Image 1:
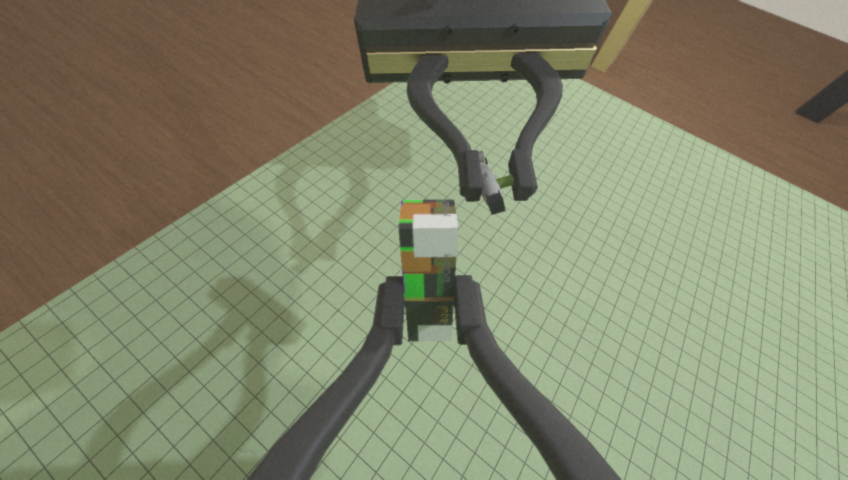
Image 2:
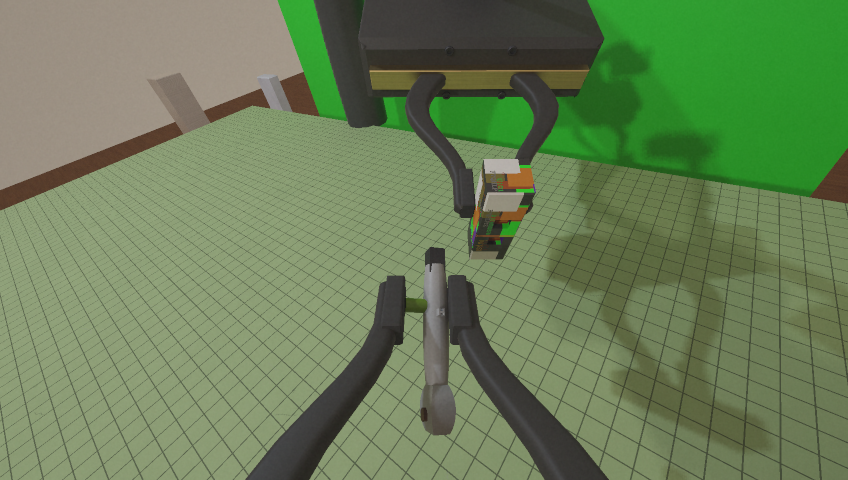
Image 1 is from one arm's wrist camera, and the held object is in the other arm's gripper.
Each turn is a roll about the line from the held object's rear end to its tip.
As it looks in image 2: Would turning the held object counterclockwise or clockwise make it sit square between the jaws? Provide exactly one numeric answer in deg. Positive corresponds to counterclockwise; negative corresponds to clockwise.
17.3
